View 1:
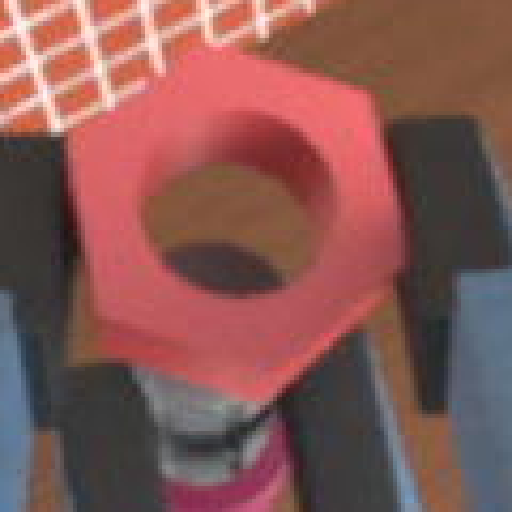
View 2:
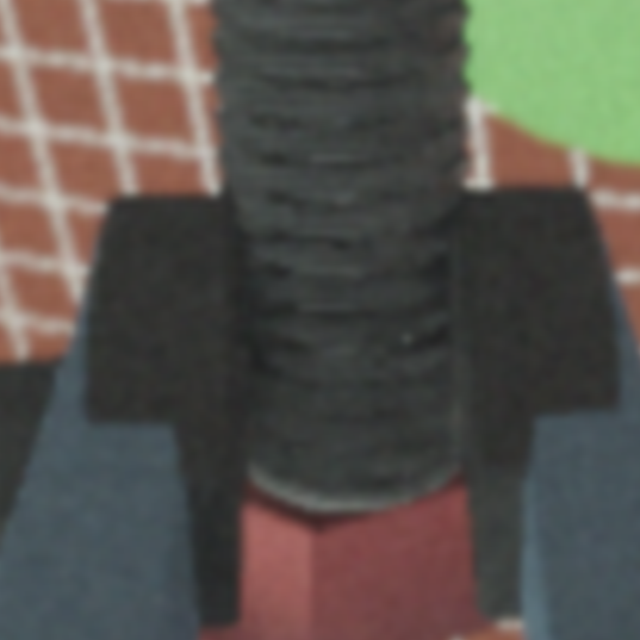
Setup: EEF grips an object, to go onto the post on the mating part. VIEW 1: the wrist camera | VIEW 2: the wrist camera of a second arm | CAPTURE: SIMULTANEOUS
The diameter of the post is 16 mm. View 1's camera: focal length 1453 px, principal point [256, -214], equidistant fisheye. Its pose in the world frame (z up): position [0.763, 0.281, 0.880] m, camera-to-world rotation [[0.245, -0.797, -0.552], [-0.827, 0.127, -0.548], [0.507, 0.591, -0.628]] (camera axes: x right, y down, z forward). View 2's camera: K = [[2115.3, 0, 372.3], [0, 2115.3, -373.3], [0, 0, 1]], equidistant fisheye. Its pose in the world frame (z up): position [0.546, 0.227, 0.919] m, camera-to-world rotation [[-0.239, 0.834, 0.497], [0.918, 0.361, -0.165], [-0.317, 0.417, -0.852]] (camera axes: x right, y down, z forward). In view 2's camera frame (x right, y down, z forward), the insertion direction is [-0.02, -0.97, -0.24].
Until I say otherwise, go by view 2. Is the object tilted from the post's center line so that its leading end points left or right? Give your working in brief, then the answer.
Leading end at [321, 404]
10 mm back along its center line: [318, 518]
If it were straight, that would be at [325, 517]
The difference has a component of 7.4 px left
At about 14.16 px/mm, that's 7.4 / 14.16 = 0.5 mm
Its back end leans asin(0.5 / 10) = 3° that way, so its leading end points right
Final answer: Right
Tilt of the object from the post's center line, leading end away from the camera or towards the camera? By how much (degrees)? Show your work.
Leading end at [321, 404]
10 mm back along its center line: [318, 518]
If it were straight, that would be at [325, 517]
The difference has a component of 1.1 px towards the camera
At about 8.41 px/mm, that's 1.1 / 8.41 = 0.1 mm
Its back end leans asin(0.1 / 10) = 1° that way, so its leading end points away from the camera
Final answer: Away, 1°
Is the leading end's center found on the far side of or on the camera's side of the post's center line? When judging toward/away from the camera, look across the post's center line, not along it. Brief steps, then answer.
View 2: leading end at [321, 404], post at [352, 445]
View 1: leading end at [223, 248], post at [212, 321]
Let g be the gap along the axis, d the offset away from view 2's camera, and s the offset to the right in view 2
s ≈ -2.0 mm
In view 2 it looks -2.9 mm out along the axis: 0.81 g - 0.58 d - 0.01 s = -2.9
In view 1 it looks 6.6 mm out along the axis: 0.25 g + 0.94 d - 0.24 s = 6.6
Solving: g = 0.9 mm, d = 6.3 mm
Final answer: Far side
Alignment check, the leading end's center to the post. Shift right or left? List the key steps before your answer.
Leading end at [321, 404], post at [352, 445]
Gap along the axis ≈ 0.9 mm
Pushed straight on, it lands at [321, 393]
Its miss has a component of 29.6 px left
Scale that way ≈ 14.94 px/mm
Offset = 29.6 / 14.94 = 2.0 mm
Final answer: Right
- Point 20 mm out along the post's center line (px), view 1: [219, 257]
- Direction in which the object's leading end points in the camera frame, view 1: [-0.11, 0.57, 0.81]
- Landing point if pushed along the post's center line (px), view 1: [223, 251]
